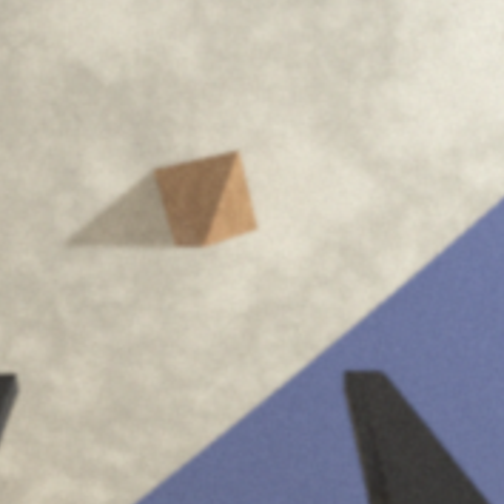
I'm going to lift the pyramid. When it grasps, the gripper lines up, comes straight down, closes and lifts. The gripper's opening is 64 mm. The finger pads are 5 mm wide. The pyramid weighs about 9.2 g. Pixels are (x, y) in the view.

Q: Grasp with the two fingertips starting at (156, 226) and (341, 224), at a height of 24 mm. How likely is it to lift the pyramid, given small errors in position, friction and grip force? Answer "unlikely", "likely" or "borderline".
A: likely
